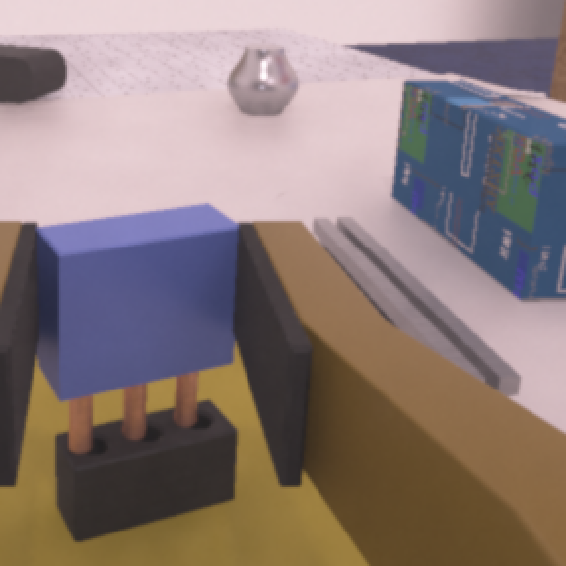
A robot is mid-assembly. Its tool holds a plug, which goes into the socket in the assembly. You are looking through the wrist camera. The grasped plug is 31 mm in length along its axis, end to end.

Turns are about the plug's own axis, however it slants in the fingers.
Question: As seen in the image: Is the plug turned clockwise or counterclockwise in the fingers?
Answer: counterclockwise
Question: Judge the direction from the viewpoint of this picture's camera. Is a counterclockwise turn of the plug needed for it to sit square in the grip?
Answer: no
